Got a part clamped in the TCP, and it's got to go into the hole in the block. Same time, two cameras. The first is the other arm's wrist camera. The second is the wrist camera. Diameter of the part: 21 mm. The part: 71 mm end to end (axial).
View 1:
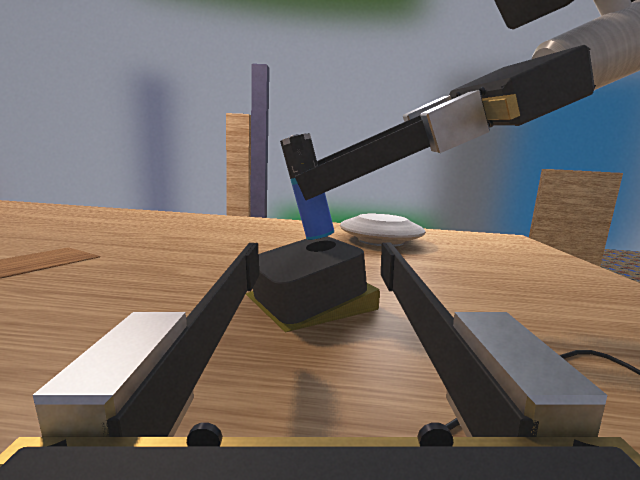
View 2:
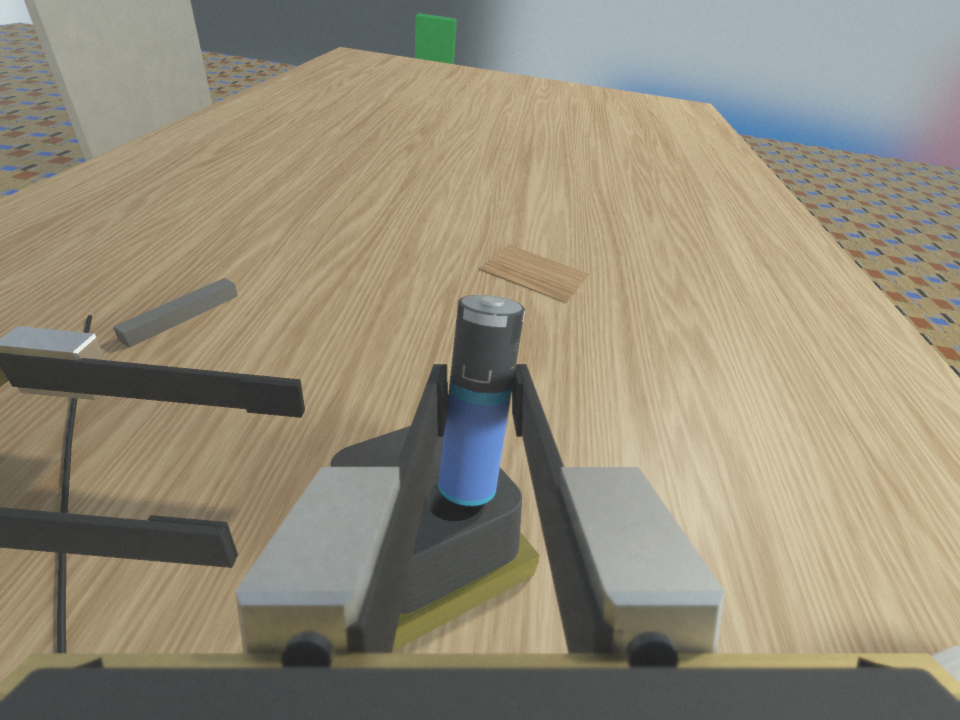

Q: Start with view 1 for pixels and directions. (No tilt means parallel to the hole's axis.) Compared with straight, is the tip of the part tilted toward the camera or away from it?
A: The tip is tilted 6.7° toward the camera.

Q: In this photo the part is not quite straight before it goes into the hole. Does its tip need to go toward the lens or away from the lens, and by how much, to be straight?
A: Away from the lens, 6.7°

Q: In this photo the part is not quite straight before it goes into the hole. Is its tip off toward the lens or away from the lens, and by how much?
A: Toward the lens, 6.7°

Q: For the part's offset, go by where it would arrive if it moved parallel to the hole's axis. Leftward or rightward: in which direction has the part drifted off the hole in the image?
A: Rightward

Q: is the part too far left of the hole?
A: no

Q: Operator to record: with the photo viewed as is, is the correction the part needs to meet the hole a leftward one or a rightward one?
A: Leftward

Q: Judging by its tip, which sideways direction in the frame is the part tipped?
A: Right

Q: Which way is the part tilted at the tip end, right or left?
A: Right

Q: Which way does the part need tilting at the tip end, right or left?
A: Left

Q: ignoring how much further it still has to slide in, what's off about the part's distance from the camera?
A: it's too far

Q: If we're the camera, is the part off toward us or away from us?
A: away from us

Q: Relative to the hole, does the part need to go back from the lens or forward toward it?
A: Forward toward the lens, 4 mm.
